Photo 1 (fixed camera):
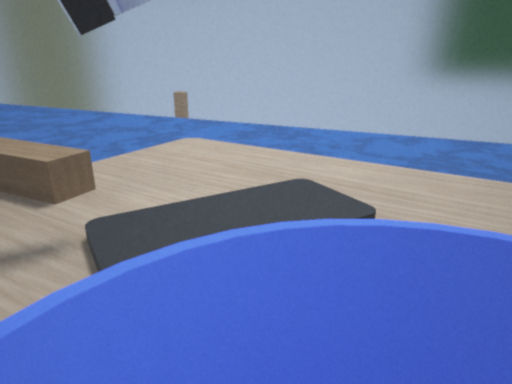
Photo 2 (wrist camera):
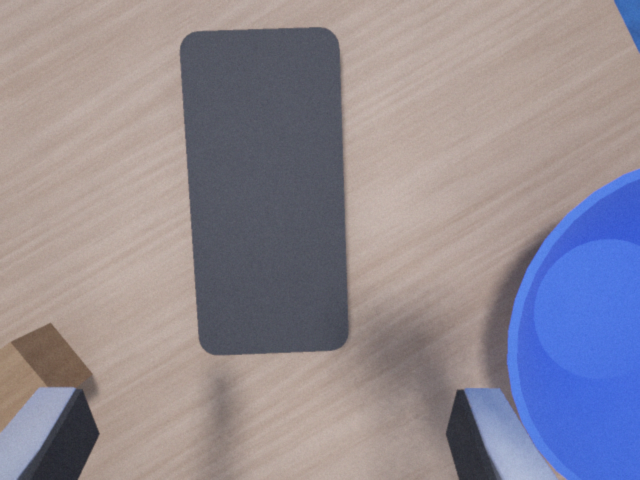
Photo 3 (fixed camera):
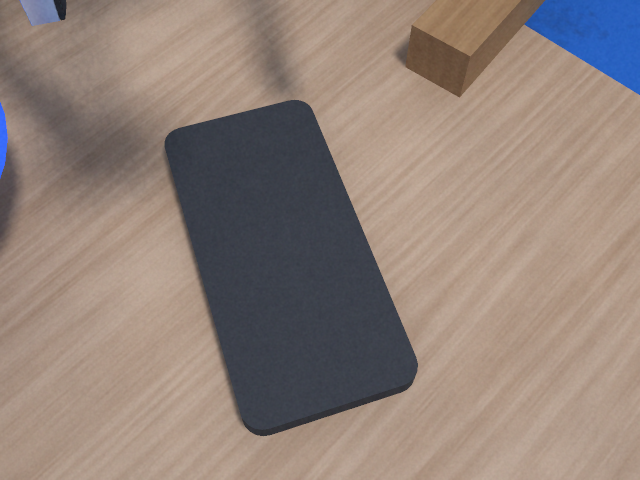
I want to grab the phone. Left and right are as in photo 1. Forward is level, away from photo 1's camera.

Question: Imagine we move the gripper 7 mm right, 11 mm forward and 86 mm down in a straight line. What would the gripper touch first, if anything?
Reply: Nothing
